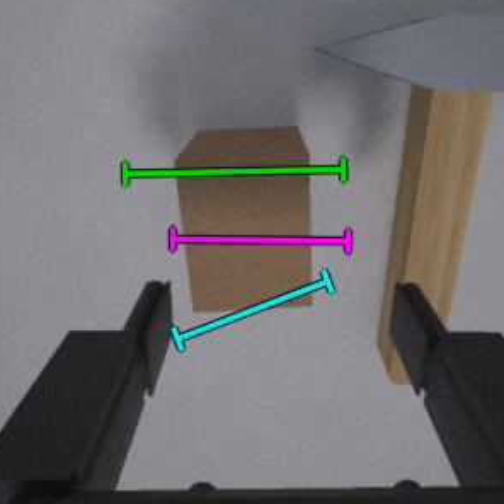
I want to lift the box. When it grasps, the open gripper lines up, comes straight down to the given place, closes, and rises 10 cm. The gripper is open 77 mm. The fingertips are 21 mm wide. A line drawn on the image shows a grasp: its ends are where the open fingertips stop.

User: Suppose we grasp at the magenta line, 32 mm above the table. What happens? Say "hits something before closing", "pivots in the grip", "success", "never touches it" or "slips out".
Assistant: success
